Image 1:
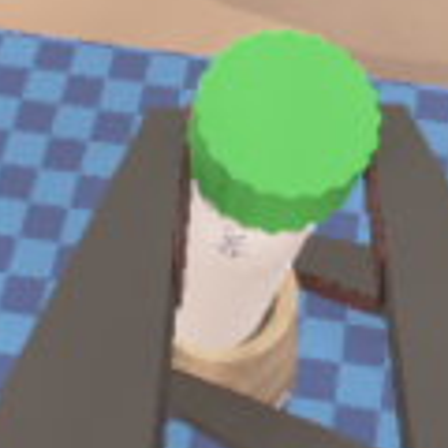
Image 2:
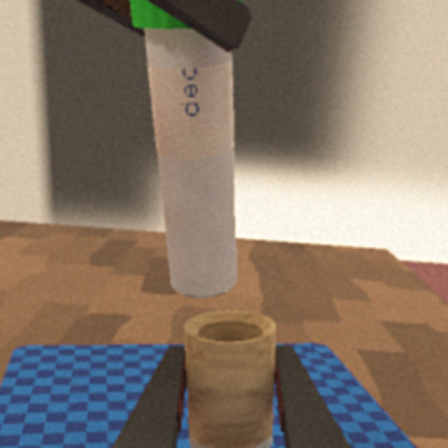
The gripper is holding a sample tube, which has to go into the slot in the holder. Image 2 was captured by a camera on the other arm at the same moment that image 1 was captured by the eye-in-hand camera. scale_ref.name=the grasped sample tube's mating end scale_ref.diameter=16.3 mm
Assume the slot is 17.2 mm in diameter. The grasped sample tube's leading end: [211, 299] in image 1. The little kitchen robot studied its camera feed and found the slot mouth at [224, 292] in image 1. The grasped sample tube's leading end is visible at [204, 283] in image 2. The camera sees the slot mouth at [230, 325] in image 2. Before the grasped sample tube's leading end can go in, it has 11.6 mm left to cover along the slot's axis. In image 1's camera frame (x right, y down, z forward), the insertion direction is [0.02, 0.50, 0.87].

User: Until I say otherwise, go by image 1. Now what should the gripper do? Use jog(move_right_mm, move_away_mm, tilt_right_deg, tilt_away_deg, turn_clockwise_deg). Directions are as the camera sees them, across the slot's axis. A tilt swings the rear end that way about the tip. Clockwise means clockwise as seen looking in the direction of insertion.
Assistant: jog(2.3, 6.0, -10, 7, 0)
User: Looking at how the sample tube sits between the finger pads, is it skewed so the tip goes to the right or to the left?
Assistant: left
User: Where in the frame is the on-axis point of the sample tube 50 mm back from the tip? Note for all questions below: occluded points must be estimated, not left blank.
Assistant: [264, 170]
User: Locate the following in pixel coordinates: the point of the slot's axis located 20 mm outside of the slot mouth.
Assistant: [219, 239]
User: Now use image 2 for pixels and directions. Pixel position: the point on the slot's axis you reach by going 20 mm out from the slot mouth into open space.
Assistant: [229, 248]
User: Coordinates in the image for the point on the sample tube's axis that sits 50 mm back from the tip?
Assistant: [189, 54]
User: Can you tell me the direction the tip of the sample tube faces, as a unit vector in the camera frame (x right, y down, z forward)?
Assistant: [0.04, 0.80, 0.60]
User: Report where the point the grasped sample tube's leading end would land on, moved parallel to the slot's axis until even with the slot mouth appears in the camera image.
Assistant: [205, 327]
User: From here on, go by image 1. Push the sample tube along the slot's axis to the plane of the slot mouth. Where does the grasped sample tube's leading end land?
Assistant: [215, 328]
